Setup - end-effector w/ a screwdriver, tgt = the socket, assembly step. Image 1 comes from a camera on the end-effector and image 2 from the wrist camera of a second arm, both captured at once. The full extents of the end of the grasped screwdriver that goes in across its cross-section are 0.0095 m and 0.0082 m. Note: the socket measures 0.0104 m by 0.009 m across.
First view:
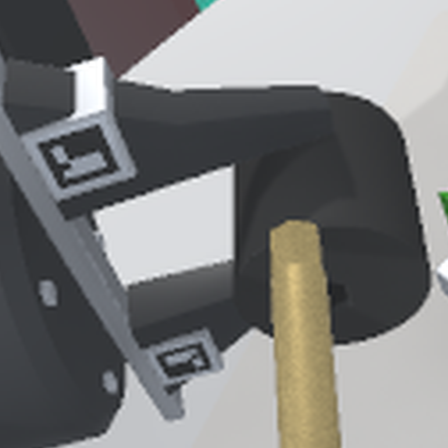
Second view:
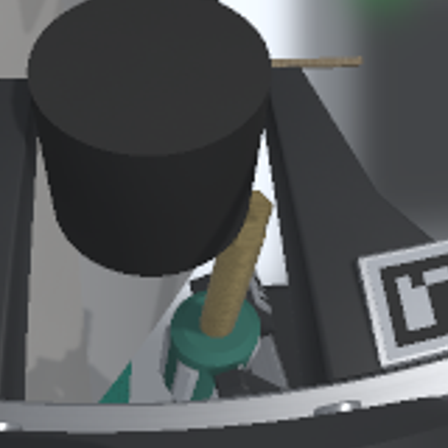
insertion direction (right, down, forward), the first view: [-0.06, -0.84, 0.54]
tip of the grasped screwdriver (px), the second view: (251, 205)
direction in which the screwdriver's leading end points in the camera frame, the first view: [-0.06, -0.86, 0.51]
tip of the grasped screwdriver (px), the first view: (295, 233)

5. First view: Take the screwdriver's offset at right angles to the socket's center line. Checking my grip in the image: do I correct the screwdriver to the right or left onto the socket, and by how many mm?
Right, 4.4 mm

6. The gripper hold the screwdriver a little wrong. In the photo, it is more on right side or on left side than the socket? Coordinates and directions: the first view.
Left side
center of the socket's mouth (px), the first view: (324, 299)
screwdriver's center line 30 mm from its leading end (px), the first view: (305, 384)
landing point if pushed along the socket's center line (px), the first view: (295, 232)

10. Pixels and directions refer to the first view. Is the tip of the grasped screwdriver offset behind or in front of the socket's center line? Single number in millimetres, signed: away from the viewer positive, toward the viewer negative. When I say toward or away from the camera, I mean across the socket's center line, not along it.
-21.2
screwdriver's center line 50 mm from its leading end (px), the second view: (222, 306)
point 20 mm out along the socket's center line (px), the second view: (143, 249)
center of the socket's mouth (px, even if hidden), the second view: (142, 201)

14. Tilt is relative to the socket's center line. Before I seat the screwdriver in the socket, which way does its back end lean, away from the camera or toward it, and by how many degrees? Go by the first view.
Away from the camera, by 2 degrees.

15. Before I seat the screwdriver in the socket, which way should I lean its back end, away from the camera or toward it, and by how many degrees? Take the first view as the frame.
Toward the camera, by 2 degrees.
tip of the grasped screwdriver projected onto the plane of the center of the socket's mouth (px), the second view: (251, 204)

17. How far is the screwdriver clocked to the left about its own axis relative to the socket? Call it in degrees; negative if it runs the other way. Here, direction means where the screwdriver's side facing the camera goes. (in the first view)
-3

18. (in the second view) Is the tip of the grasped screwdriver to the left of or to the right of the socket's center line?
right

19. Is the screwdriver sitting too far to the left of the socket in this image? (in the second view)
No
